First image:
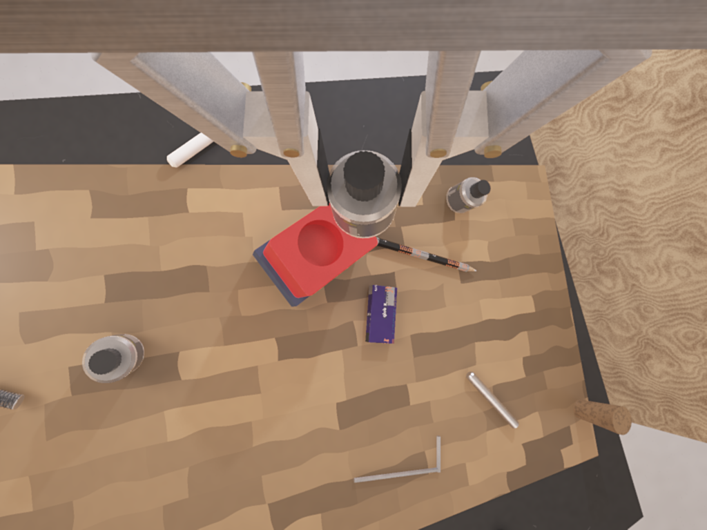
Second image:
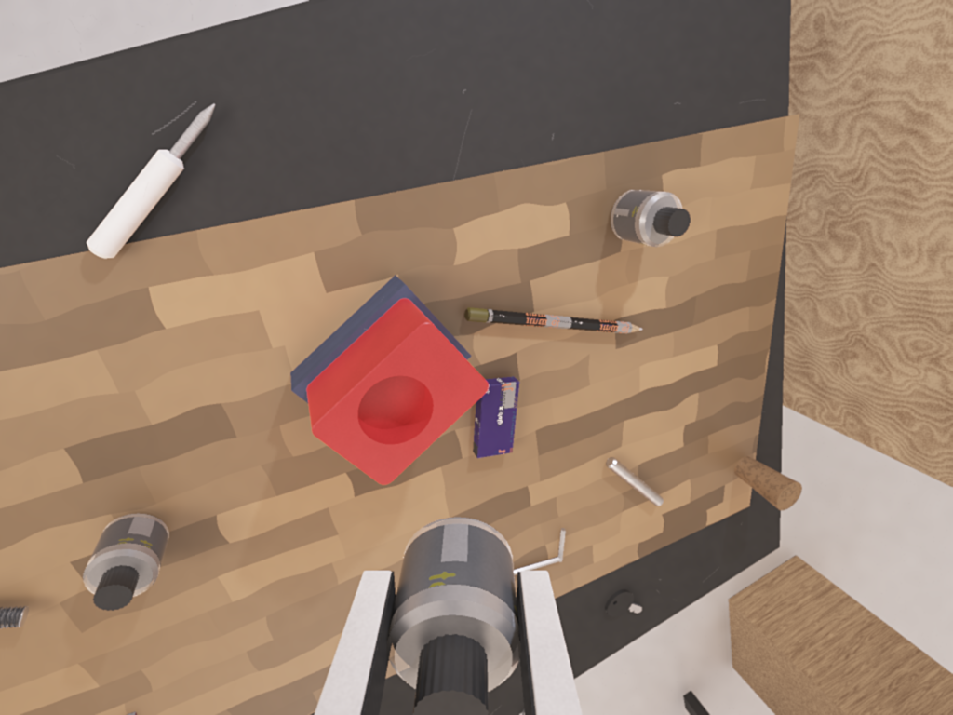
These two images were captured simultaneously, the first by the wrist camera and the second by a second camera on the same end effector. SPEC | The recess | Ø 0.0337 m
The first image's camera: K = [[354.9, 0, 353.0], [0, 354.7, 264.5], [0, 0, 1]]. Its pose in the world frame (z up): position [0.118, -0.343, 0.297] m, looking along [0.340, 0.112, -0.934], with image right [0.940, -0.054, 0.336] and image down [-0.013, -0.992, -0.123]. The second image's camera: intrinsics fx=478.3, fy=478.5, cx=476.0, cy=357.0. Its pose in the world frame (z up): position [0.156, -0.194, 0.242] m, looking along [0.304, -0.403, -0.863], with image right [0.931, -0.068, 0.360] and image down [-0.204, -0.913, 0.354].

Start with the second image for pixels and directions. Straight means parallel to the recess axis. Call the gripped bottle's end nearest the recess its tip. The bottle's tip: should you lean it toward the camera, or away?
toward

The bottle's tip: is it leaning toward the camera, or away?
away

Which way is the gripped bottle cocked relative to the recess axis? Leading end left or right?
Right

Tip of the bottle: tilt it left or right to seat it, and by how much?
Left by 19°

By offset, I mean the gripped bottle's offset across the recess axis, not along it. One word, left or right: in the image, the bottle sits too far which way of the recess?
left
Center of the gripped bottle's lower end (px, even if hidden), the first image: (363, 208)
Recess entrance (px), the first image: (321, 242)
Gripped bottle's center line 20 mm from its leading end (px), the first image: (364, 193)
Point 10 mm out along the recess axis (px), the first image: (324, 240)
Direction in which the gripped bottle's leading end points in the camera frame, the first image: [0.03, 0.17, 0.99]
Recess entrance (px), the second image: (396, 411)
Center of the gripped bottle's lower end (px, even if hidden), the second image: (458, 556)
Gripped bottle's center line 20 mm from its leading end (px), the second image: (455, 618)
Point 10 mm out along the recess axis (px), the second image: (401, 421)
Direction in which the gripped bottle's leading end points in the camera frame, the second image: [0.00, -0.35, 0.94]
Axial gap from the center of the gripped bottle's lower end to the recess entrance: 88.9 mm
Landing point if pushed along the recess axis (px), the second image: (392, 412)
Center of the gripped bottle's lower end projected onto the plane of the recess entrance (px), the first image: (318, 242)

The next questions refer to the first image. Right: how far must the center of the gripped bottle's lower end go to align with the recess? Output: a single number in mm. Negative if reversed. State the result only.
2.0

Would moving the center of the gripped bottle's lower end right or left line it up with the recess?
Right

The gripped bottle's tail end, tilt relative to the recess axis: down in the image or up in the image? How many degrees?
2 degrees up
